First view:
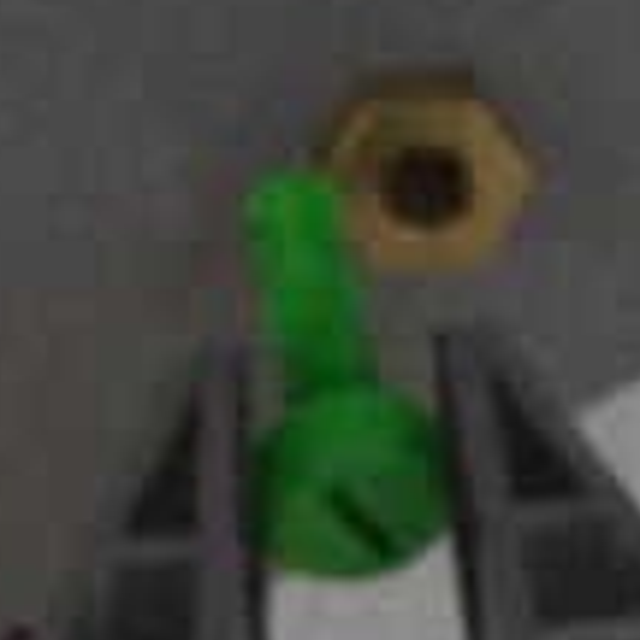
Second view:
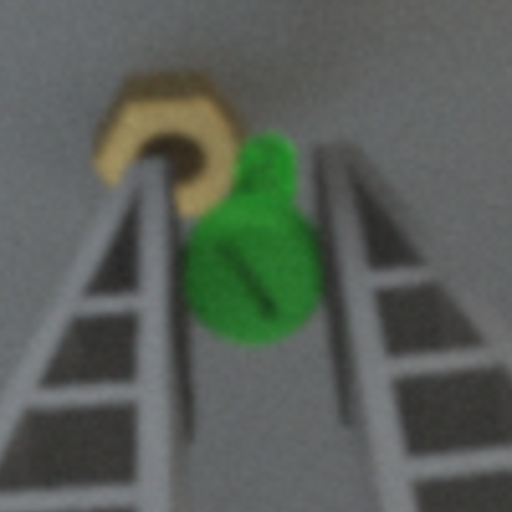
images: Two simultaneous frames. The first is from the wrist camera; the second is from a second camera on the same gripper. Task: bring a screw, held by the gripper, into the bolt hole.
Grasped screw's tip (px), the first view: [292, 203]
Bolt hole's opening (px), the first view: [425, 190]
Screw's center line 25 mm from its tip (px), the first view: [351, 479]
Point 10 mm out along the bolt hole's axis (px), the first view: [437, 261]
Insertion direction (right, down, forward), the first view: [-0.04, -0.37, 0.93]
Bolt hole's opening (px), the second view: [171, 163]
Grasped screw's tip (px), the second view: [266, 162]
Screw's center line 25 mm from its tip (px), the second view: [253, 266]
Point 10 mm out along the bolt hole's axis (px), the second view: [173, 224]
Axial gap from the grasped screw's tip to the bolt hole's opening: 0.9 mm
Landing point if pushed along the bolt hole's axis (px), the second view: [266, 157]
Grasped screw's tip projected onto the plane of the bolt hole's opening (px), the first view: [292, 197]
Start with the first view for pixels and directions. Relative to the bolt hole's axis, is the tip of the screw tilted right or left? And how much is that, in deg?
Left, 5°
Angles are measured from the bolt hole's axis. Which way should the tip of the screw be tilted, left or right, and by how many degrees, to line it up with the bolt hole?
Right, 5 degrees
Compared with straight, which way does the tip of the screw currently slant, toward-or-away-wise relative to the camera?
Toward the camera
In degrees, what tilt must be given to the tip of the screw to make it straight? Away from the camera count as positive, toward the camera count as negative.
+14°
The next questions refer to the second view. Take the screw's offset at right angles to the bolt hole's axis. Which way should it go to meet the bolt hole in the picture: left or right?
Left
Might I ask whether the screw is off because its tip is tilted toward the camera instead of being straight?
No
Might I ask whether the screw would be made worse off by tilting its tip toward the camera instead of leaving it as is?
No
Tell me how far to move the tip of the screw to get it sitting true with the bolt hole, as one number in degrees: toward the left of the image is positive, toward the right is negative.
5°
